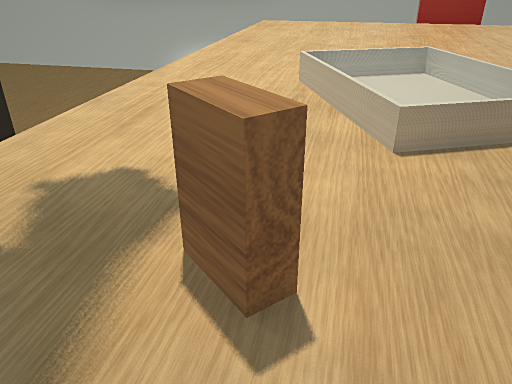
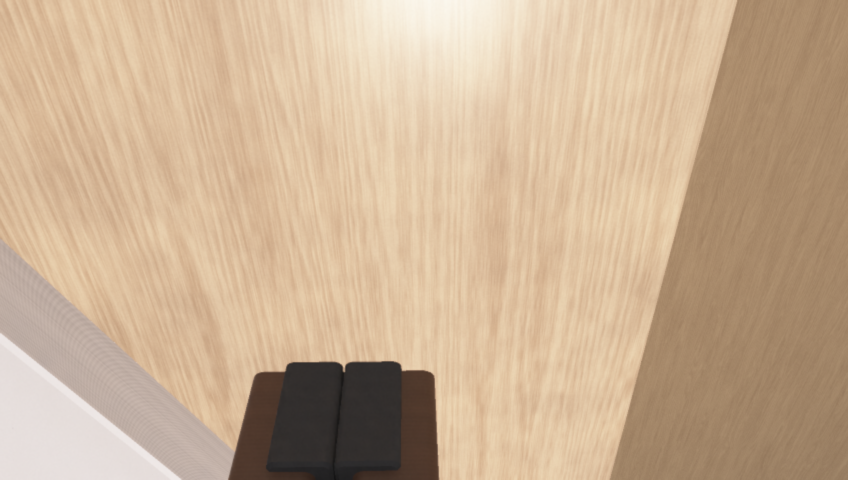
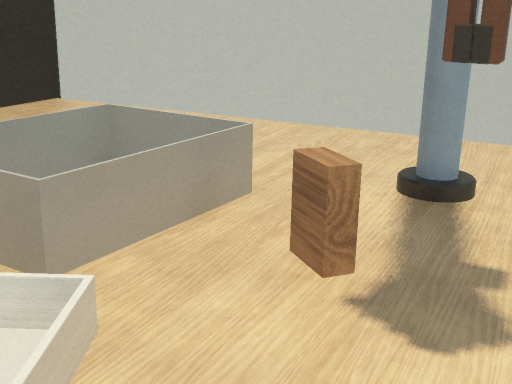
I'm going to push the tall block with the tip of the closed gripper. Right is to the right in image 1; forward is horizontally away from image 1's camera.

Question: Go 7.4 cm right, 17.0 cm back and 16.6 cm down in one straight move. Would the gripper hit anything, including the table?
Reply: Yes.
